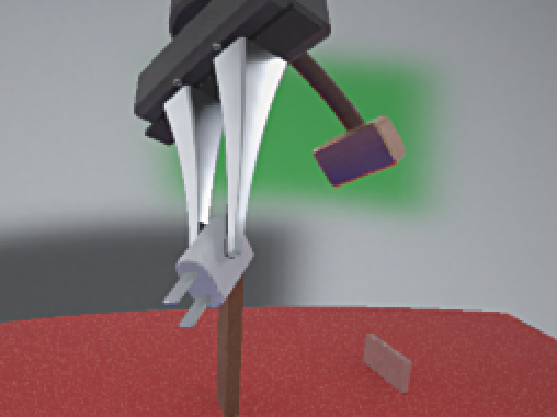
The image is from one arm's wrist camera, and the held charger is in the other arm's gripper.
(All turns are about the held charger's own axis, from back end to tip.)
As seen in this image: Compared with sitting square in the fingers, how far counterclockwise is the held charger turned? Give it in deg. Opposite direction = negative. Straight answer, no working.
-19
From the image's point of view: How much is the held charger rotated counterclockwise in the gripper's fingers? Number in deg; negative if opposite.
-19
